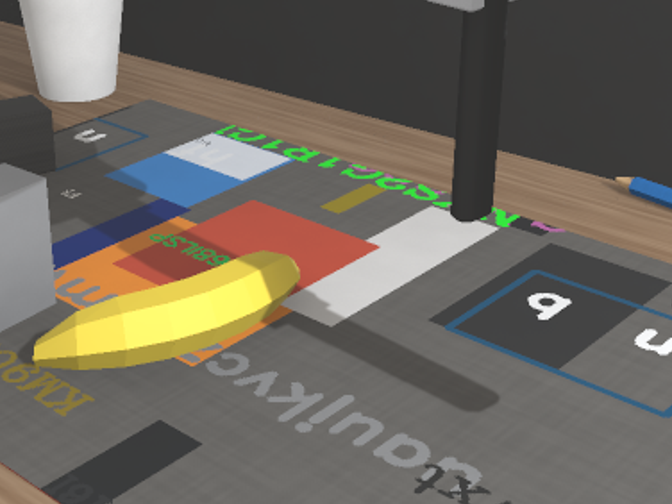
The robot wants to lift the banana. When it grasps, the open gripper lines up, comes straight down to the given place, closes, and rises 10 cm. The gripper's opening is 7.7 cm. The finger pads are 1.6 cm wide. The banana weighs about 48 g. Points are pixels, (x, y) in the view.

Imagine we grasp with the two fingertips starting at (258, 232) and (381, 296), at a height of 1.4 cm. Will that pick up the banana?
No
